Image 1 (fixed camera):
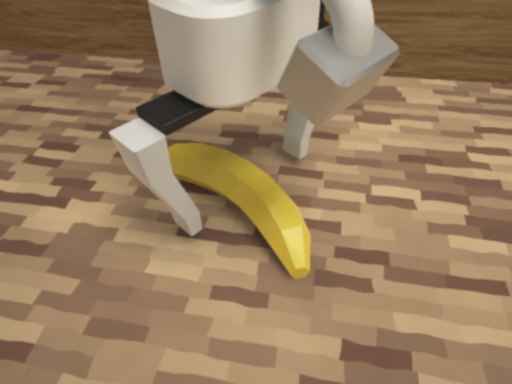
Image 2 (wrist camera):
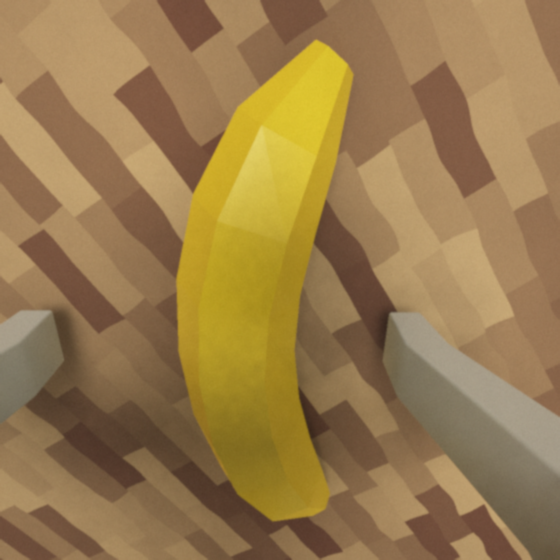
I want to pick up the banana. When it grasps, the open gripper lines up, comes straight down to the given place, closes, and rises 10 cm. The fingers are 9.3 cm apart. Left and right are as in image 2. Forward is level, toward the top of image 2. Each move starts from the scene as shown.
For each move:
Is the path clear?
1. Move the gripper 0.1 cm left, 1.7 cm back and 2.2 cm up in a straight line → Yes.
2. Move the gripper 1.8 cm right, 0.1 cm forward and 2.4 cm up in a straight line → Yes.
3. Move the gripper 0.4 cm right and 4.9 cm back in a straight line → Yes.
